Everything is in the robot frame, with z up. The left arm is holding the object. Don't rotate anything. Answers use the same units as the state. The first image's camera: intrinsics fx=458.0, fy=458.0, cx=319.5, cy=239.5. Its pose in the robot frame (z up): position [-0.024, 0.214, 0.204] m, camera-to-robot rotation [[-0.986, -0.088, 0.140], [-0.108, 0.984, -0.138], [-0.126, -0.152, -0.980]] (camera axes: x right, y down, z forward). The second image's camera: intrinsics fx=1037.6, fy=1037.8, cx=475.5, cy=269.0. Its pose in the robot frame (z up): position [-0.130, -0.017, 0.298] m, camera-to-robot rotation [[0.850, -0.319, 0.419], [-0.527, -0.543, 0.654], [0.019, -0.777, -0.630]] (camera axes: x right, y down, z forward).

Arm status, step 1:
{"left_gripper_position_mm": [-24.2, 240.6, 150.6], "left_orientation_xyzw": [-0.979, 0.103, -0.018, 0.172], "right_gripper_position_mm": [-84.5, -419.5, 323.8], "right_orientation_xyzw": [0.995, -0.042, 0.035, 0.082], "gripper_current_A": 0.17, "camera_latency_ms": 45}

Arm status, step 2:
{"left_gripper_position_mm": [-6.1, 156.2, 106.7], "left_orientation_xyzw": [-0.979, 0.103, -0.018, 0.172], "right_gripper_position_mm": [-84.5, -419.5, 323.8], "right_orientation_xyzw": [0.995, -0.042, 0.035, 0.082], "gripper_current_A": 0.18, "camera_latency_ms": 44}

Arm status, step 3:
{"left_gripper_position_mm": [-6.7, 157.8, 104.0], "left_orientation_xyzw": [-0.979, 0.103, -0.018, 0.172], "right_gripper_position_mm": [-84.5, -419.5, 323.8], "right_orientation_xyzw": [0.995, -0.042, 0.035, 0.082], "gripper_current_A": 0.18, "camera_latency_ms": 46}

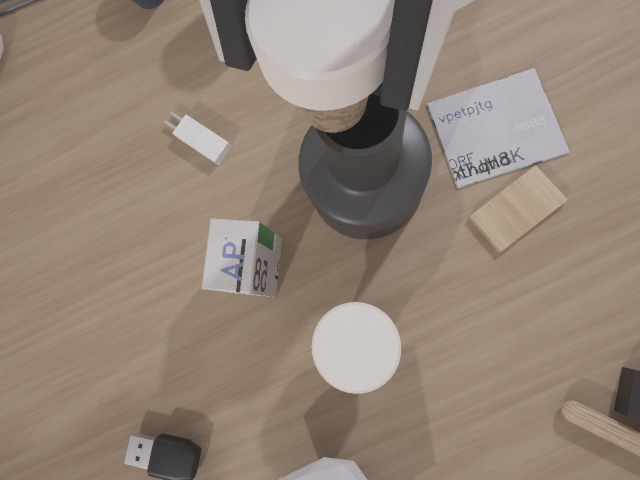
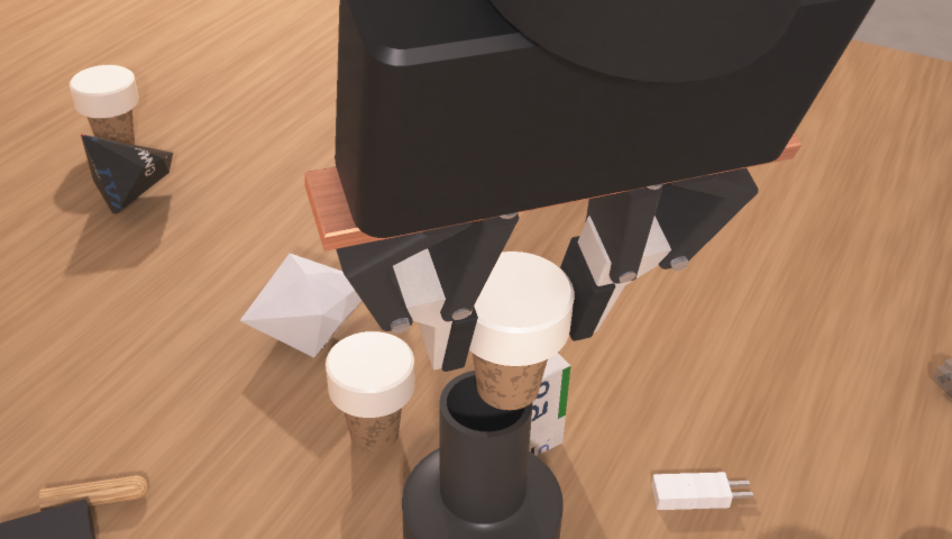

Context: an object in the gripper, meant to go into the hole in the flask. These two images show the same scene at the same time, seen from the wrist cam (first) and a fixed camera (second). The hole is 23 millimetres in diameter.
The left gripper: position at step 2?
[-6.1, 156.2, 106.7]
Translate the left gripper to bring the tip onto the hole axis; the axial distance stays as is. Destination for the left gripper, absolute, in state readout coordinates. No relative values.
[-13.7, 158.4, 104.0]
